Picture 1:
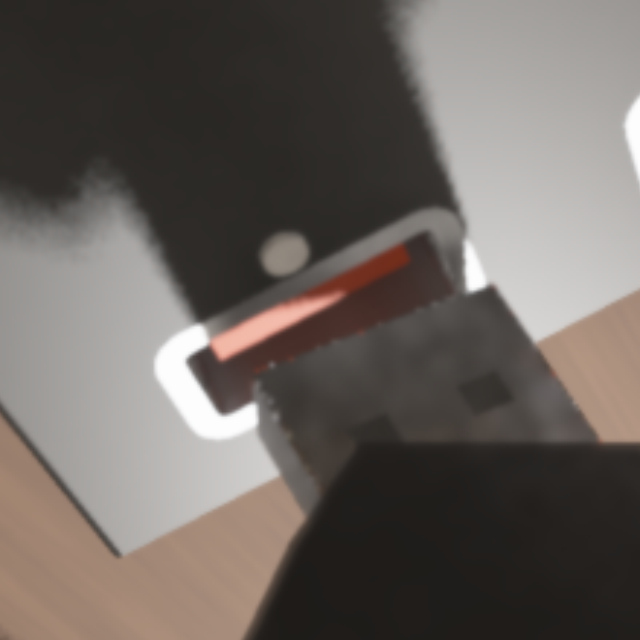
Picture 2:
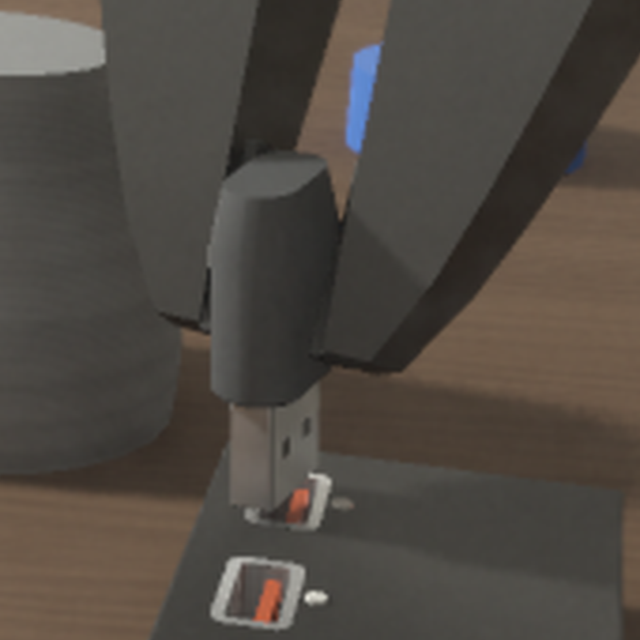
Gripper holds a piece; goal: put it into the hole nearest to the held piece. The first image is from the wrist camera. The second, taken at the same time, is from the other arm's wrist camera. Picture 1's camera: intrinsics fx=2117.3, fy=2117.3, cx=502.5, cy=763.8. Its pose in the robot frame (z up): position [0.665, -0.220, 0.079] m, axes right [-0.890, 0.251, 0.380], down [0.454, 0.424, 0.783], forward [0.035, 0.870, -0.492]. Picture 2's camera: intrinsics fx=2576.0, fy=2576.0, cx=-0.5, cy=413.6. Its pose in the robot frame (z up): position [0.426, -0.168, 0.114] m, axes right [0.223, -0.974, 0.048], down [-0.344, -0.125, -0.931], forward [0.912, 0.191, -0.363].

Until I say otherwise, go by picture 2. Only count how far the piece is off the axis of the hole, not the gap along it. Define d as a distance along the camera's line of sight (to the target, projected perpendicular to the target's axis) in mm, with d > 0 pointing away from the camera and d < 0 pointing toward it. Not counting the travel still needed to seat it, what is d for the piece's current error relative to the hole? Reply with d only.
-1

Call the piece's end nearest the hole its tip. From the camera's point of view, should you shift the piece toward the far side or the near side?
The far side

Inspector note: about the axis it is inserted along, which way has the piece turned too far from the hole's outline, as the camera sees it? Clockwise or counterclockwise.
clockwise

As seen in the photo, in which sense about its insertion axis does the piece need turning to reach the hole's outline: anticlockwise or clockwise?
anticlockwise

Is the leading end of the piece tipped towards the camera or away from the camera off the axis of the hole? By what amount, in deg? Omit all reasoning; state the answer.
4 deg away

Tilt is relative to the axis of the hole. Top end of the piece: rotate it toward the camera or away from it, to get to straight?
Away

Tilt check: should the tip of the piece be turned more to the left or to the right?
left

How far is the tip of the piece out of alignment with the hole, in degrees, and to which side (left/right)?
5 degrees, right

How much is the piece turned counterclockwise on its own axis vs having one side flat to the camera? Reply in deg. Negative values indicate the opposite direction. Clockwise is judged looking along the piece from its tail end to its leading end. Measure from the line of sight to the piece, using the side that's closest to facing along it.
-23
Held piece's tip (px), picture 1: (373, 357)
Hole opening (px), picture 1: (323, 325)
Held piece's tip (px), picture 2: (275, 485)
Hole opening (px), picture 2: (289, 498)
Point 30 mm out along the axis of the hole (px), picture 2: (316, 213)
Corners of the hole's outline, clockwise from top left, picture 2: (272, 472), (320, 479), (306, 525), (256, 519)
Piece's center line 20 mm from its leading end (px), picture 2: (275, 300)
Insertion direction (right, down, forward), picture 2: [-0.05, 0.93, 0.36]
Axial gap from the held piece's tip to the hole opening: 2 mm
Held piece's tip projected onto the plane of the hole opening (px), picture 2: (274, 502)
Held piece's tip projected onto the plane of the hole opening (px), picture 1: (359, 329)

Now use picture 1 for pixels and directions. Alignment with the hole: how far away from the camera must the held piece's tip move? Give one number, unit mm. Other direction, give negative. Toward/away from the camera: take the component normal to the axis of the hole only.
-1
